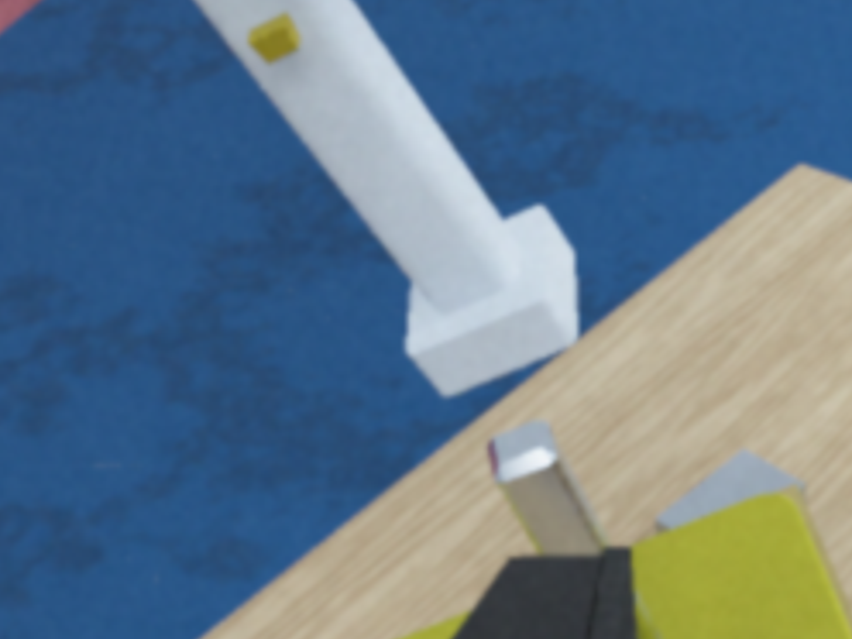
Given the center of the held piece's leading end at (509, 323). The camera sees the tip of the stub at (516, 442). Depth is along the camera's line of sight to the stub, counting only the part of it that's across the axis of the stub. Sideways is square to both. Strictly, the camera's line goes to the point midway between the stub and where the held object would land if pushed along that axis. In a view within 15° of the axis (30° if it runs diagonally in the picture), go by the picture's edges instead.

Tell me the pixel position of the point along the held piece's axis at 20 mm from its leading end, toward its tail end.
(426, 209)
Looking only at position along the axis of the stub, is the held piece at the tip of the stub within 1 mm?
No
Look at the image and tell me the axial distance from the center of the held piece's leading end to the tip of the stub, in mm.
24
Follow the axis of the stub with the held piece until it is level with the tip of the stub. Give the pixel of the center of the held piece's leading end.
(574, 447)
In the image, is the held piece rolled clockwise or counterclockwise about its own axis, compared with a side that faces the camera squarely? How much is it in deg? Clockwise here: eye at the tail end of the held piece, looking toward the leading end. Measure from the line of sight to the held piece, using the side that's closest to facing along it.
22° clockwise
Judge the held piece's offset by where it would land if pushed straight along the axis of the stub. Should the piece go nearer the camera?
No
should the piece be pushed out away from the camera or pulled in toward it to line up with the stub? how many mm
pushed out away from the camera, 7 mm
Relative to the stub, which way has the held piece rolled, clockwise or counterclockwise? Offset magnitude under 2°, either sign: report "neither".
Clockwise
